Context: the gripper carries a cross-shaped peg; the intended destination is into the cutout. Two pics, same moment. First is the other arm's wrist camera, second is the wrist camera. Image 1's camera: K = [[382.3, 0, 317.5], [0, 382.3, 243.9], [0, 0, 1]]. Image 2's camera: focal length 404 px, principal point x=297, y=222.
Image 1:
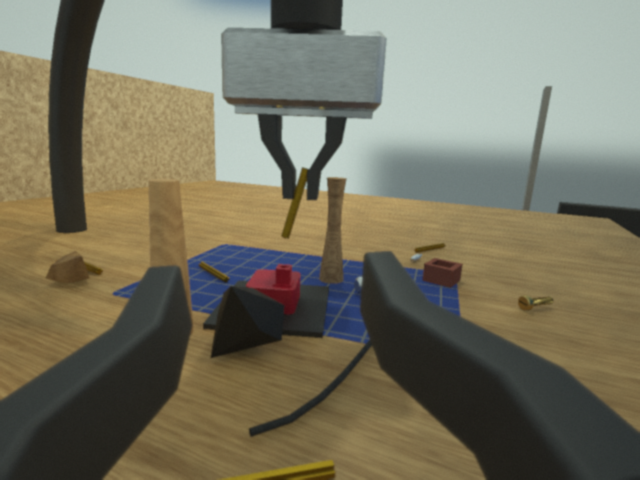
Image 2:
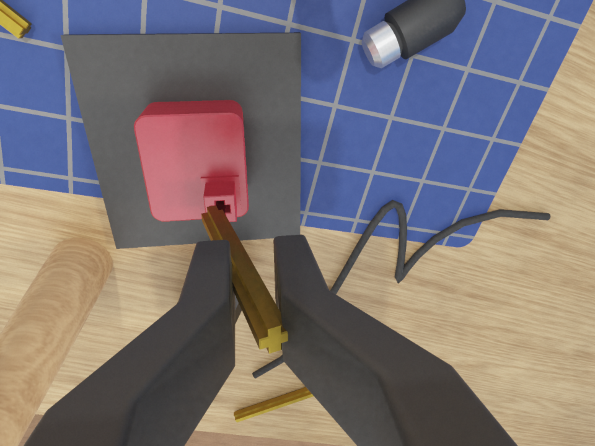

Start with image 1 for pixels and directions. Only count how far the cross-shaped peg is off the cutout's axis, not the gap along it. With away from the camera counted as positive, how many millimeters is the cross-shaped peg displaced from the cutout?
11 mm
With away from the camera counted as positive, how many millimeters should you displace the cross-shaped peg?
-11 mm
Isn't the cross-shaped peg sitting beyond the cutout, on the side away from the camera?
Yes
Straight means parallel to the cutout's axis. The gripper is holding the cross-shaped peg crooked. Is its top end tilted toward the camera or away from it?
toward
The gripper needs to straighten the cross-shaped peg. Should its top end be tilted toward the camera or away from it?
away
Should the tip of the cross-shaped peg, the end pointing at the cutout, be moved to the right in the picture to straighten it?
Yes
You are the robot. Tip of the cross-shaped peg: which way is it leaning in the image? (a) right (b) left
b
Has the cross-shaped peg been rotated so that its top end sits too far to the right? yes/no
yes
